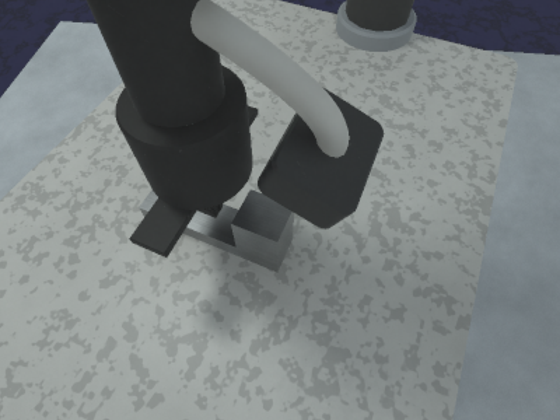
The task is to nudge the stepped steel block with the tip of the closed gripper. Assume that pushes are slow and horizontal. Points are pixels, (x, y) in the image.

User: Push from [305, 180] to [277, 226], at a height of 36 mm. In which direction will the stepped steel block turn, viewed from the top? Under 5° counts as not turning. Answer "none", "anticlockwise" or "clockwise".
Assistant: clockwise
